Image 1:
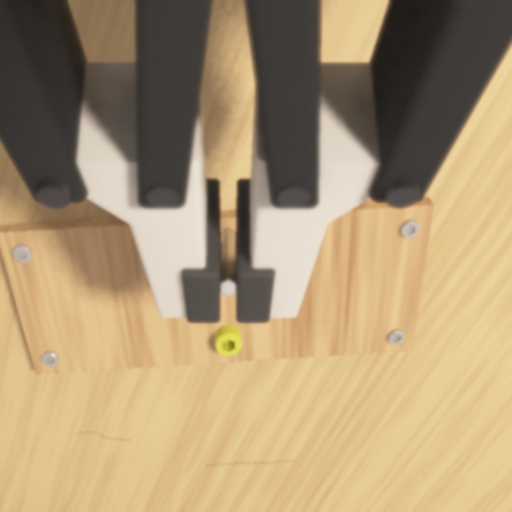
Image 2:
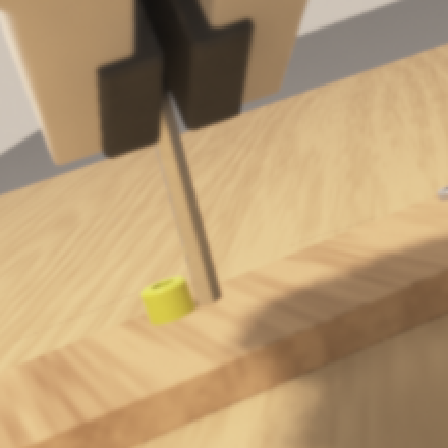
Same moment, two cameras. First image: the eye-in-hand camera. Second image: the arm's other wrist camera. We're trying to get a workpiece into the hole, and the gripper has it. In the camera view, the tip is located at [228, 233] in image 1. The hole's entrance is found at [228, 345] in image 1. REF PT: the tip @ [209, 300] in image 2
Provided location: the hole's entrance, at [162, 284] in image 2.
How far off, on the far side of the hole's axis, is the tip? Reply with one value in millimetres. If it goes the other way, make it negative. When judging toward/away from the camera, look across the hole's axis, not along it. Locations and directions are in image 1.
-33.5

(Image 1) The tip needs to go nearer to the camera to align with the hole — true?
No

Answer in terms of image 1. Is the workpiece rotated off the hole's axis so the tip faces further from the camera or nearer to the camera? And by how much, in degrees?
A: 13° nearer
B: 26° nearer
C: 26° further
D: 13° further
D

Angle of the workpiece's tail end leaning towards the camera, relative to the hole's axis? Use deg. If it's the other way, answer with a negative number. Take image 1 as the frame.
13

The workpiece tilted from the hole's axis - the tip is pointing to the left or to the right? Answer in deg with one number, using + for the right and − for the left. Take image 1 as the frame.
1
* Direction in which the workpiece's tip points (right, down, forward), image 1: [0.00, -0.45, 0.89]
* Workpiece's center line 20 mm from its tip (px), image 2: [169, 146]
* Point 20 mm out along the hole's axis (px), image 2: [116, 157]
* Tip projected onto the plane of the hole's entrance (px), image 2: [217, 320]
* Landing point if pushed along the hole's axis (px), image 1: [227, 228]
